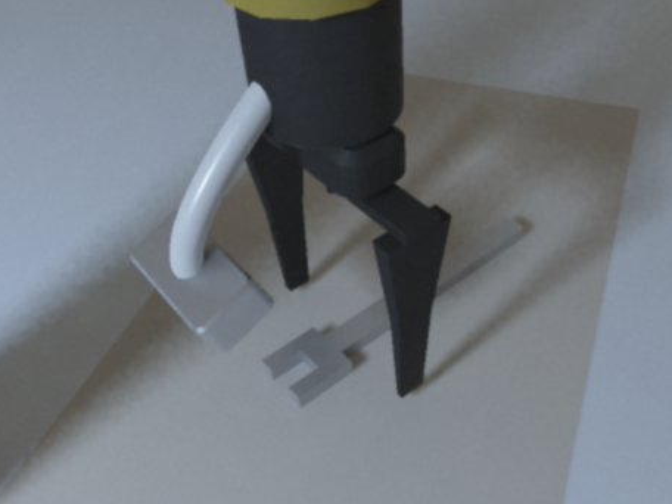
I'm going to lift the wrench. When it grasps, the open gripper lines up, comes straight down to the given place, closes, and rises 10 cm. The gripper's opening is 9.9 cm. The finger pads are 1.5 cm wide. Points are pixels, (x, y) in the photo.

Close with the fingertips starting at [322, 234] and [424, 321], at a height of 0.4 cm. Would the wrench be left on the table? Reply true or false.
false
